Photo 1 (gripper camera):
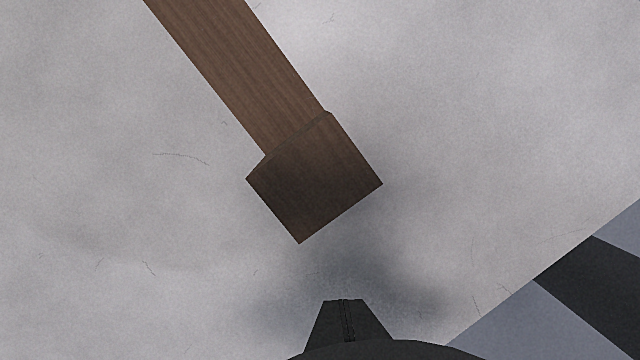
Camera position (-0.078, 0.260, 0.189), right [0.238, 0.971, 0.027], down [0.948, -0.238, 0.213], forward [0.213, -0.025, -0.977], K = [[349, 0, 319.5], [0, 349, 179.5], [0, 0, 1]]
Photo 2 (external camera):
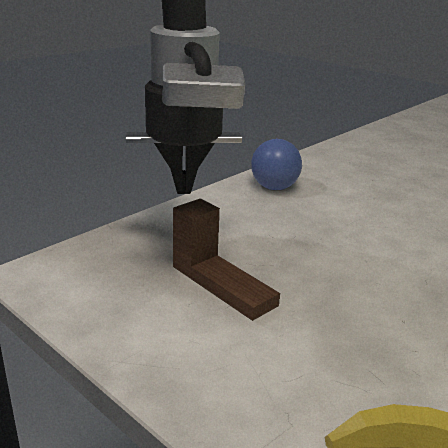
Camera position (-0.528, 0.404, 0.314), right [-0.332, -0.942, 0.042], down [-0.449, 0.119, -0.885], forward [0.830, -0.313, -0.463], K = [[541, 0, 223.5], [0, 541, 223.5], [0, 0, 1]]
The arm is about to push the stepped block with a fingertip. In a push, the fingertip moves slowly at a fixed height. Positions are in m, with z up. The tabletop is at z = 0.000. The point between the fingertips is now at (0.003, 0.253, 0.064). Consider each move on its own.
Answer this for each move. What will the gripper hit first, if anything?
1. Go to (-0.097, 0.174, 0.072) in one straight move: Nothing
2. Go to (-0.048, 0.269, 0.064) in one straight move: The stepped block
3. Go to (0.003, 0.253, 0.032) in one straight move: Nothing
